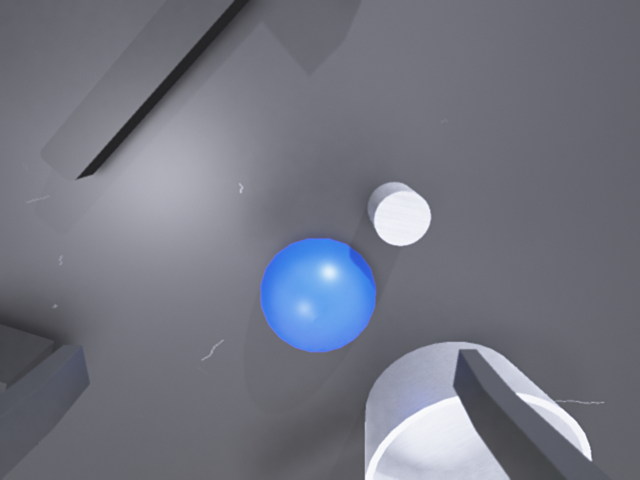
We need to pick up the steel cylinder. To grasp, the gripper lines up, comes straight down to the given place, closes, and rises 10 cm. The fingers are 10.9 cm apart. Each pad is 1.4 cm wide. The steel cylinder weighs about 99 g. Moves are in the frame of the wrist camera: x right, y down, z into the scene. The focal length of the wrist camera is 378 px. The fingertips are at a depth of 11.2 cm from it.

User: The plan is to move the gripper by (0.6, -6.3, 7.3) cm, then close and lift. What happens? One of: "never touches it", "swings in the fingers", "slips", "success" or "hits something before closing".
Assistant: hits something before closing

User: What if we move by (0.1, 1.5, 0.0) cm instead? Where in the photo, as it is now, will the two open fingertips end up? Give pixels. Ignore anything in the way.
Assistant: (88, 416) and (457, 418)

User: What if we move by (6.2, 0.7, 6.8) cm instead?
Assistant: (306, 331) and (533, 334)

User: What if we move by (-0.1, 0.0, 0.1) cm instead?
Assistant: (85, 363) and (450, 366)

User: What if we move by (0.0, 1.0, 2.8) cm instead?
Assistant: (134, 365) and (428, 368)

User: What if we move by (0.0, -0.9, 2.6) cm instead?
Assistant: (130, 315) and (430, 319)

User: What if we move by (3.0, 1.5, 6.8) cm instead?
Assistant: (239, 348) and (467, 350)
